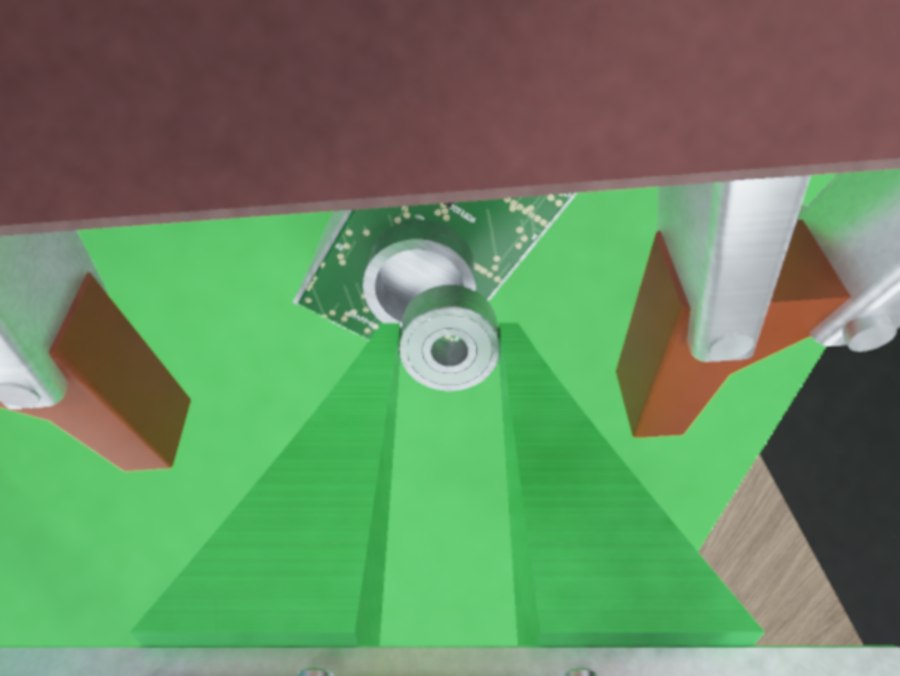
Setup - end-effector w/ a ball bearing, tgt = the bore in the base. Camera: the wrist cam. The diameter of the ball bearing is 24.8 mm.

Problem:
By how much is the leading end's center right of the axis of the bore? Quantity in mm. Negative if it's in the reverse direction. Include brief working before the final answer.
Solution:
Leading end at [449, 326], bore at [419, 290]
Gap along the axis ≈ 16.0 mm
Pushed straight in, it lands at [450, 294]
Its miss has a component of 31.8 px right
Scale that way ≈ 3.55 px/mm
Offset = 31.8 / 3.55 = 9.0 mm
Final answer: +9.0
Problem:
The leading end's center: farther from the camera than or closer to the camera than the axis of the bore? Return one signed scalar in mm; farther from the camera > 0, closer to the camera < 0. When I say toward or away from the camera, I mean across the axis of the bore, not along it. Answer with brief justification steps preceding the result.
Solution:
Leading end at [449, 326], bore at [419, 290]
Gap along the axis ≈ 16.0 mm
Pushed straight in, it lands at [450, 294]
Its miss has a component of 1.3 px farther from the camera
Scale that way ≈ 3.02 px/mm
Offset = 1.3 / 3.02 = 0.4 mm
Final answer: +0.4
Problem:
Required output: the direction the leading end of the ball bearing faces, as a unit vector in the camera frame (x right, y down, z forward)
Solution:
[0.00, -0.55, 0.84]
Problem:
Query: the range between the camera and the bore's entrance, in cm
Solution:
16.4 cm
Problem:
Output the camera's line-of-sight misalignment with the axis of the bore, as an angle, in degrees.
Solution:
32 deg
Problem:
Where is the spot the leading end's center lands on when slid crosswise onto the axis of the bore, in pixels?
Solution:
[415, 322]
